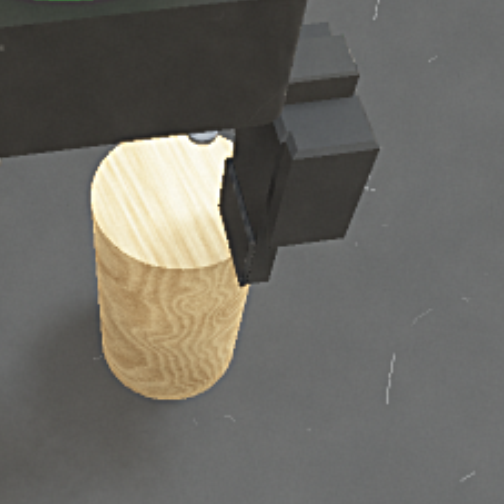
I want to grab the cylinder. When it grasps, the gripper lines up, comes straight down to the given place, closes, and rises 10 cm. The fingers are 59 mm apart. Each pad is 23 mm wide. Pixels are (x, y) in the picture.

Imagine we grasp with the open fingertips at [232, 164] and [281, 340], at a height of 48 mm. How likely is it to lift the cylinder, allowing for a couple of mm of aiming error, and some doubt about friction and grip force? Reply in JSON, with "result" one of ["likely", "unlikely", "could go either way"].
{"result": "could go either way"}
